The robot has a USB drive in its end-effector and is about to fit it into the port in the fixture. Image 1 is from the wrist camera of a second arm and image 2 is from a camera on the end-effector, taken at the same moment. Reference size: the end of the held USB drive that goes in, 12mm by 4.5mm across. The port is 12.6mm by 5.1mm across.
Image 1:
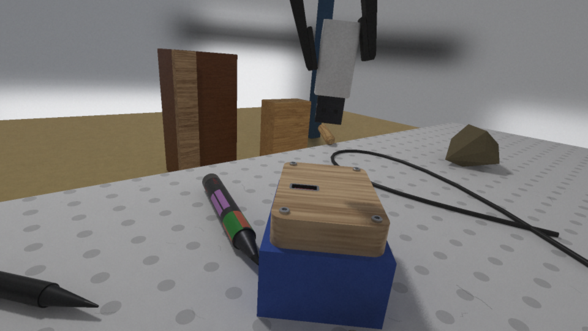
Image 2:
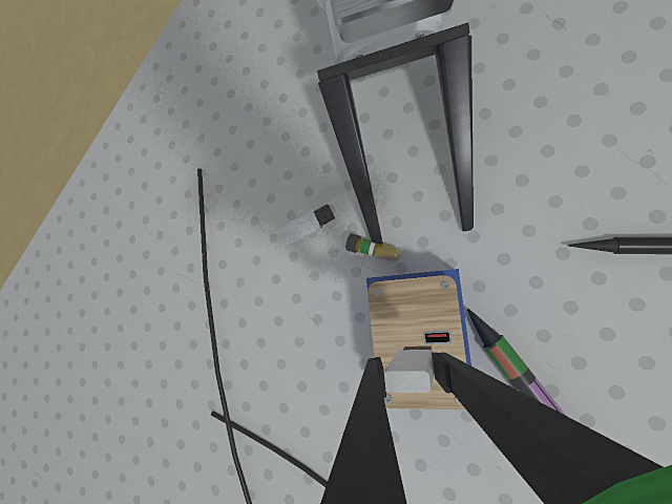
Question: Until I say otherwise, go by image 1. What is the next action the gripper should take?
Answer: Shift the USB drive 0.008 m to the left. Then push it straight in.
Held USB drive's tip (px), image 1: [327, 122]
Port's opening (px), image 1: [304, 187]
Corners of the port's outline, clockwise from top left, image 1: [292, 184], [316, 186], [317, 190], [291, 188]
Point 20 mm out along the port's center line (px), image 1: [307, 148]
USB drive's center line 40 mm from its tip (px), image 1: [341, 27]
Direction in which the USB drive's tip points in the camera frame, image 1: [-0.10, 0.94, 0.32]
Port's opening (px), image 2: [437, 337]
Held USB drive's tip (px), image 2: [418, 351]
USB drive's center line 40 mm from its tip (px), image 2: [407, 379]
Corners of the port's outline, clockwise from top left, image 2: [424, 333], [448, 332], [450, 341], [425, 342]
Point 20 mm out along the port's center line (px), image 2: [436, 344]
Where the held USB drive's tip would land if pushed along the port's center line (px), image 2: [422, 338]
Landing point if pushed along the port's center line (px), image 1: [320, 188]
